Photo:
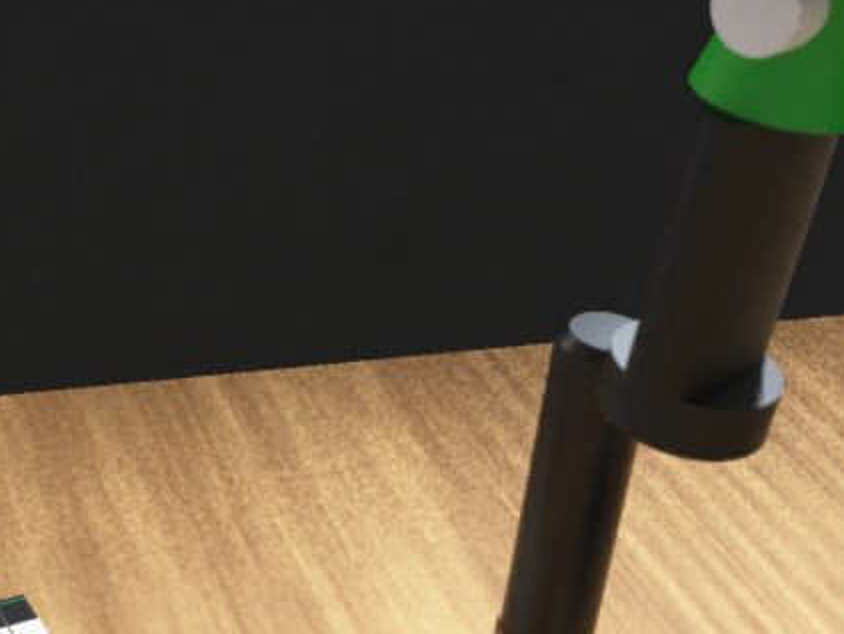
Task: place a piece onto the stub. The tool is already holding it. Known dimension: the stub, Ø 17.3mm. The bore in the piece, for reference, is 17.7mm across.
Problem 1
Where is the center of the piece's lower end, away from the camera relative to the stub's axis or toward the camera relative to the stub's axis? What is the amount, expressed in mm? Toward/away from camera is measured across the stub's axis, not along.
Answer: toward, 27.3 mm

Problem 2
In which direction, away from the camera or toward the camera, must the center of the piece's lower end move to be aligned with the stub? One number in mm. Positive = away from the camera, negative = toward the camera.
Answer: 27.3

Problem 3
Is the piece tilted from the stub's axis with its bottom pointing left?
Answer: yes

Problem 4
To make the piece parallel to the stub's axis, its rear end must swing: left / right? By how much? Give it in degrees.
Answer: left, 3.0°

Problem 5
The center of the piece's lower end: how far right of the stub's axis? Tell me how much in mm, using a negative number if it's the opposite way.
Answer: 13.3

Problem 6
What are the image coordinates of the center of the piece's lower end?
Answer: (680, 413)

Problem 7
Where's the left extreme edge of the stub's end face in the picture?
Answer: (569, 322)

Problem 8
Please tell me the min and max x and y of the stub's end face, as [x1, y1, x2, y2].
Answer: [569, 311, 649, 351]

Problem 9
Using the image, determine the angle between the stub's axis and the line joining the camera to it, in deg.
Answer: 62.4°

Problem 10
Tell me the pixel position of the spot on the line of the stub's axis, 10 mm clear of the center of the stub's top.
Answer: (620, 278)

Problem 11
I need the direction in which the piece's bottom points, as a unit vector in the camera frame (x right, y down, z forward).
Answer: [-0.12, 0.86, 0.50]

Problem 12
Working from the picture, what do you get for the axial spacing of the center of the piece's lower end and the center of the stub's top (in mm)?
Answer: 3.2 mm

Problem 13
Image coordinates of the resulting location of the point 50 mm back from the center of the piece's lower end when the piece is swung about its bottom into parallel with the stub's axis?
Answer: (756, 100)
